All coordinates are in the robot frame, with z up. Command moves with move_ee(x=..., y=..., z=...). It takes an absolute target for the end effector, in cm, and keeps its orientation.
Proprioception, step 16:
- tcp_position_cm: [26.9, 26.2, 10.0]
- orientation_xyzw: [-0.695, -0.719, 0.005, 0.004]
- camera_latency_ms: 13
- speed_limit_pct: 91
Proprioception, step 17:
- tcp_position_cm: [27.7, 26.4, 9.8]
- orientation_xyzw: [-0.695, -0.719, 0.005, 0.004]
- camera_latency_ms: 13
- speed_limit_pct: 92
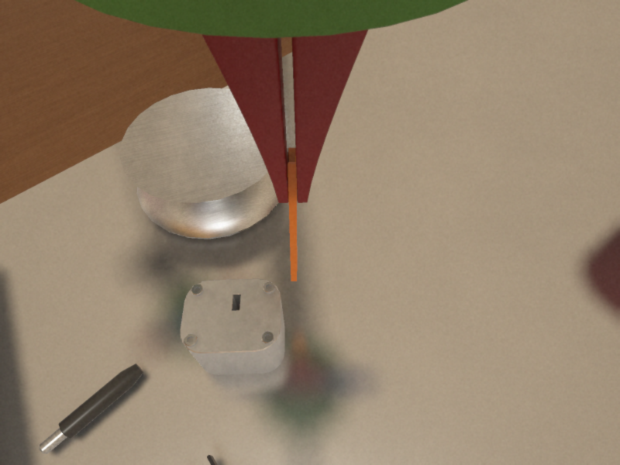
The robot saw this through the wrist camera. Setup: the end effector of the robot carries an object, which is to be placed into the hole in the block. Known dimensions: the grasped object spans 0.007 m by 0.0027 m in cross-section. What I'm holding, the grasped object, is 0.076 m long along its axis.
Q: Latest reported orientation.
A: [-0.695, -0.719, 0.005, 0.004]

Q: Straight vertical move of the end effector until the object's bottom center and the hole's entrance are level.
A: move_ee(x=27.7, y=26.4, z=9.6)
